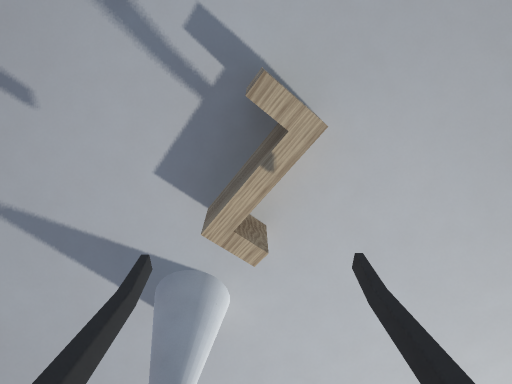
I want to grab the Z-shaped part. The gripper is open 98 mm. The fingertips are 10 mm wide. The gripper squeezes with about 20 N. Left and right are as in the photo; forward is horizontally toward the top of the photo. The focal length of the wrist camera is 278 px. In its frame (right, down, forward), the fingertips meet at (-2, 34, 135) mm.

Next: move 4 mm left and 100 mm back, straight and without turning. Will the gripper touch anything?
Yes.
